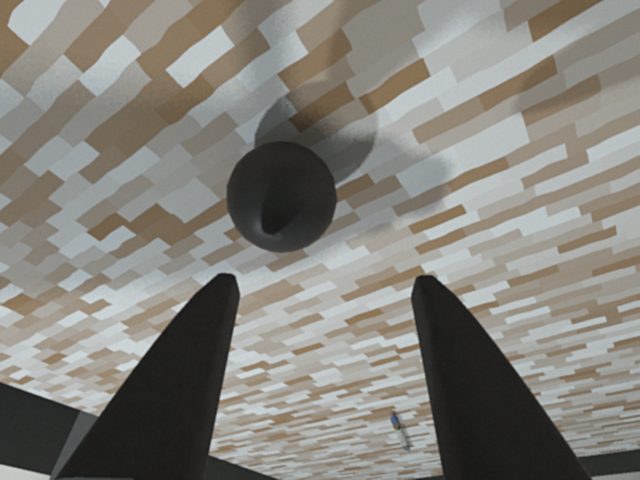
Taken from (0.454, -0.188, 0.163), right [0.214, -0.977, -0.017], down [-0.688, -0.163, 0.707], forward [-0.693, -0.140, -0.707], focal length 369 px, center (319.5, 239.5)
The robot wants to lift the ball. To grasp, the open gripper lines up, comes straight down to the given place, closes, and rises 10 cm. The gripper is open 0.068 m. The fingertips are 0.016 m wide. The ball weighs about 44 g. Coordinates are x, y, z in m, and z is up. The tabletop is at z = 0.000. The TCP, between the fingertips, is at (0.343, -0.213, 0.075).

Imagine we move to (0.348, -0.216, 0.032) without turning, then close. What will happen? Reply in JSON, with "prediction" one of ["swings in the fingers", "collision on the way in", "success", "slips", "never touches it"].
{"prediction": "collision on the way in"}
